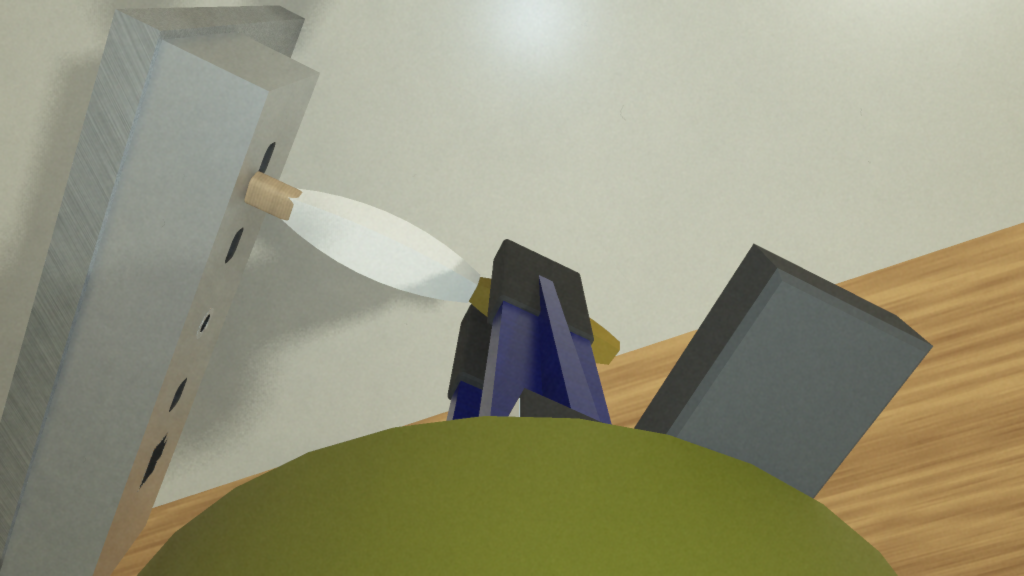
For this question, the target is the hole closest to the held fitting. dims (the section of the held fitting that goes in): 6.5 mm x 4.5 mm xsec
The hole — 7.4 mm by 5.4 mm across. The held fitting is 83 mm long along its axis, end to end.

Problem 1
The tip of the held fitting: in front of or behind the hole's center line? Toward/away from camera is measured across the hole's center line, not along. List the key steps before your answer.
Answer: Tip at x=251, y=186, hole at x=266, y=160
Gap along the axis ≈ 0.2 mm
Pushed straight in, it lands at x=250, y=186
Its miss has a component of 3.4 px toward the viewer
Scale that way ≈ 1.1 px/mm
Offset = 3.4 / 1.1 = 3.1 mm
Answer: In front
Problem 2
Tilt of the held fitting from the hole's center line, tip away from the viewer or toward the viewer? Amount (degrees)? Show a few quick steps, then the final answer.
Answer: Tip at x=251, y=186
50 mm back along its center line: x=477, y=290
If it were straight, that would be at x=477, y=291
The difference has a component of 0.1 px away from the viewer
At about 0.54 px/mm, that's 0.1 / 0.54 = 0.2 mm
Its rear end leans asin(0.2 / 50) = 0° that way
Answer: 0 deg
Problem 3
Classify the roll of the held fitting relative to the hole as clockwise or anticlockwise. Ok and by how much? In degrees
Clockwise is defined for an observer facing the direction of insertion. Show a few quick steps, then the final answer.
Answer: Across its tip, its midline runs from x=247, y=199 to x=254, y=173
Matched to the hole, that would run from x=245, y=200 to x=256, y=172
So it's rolled about 15° anticlockwise
Answer: 15 deg anticlockwise
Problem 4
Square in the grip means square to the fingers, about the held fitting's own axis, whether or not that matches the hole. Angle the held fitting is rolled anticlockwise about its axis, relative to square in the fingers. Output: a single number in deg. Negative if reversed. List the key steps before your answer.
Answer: Across its tip, its midline runs from x=247, y=199 to x=254, y=173
Square in the fingers, that would run from x=245, y=200 to x=256, y=172
So it's rolled about 15° anticlockwise
Answer: 15
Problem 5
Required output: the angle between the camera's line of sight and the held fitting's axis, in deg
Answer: 78
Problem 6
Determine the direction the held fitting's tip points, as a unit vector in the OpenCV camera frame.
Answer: [-0.90, -0.42, -0.15]
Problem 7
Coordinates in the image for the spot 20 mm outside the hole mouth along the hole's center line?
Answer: x=357, y=203
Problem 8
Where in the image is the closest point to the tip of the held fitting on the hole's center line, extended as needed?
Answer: x=266, y=161
